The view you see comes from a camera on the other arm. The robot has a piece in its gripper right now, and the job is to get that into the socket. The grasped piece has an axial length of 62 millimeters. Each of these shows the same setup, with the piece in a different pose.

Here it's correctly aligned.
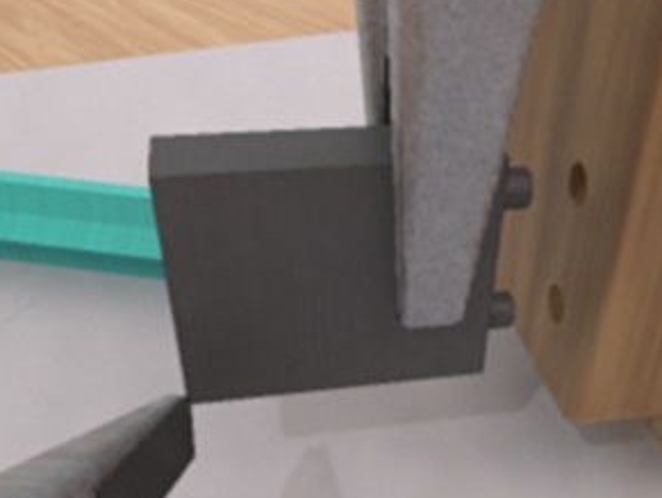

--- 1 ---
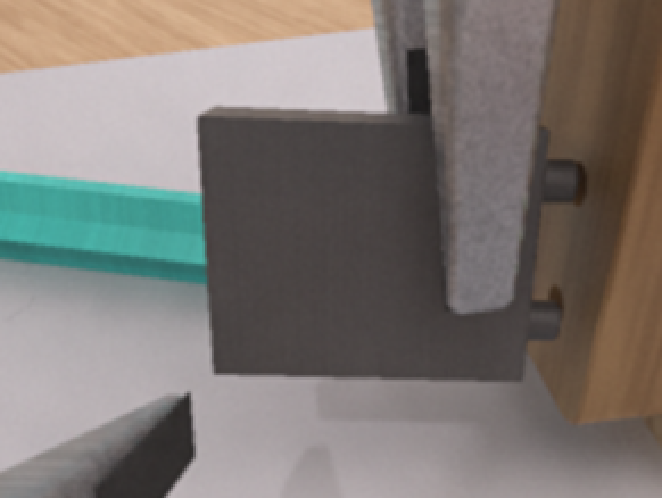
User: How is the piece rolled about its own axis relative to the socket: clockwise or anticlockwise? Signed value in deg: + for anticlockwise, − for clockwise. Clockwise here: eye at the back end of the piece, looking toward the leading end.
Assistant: +15
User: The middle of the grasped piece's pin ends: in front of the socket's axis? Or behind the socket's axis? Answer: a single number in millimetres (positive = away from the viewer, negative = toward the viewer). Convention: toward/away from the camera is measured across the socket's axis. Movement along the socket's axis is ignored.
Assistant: -6.2
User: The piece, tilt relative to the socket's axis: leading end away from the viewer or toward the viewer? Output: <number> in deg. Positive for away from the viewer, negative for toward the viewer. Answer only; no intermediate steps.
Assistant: -9
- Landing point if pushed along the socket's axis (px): [579, 252]
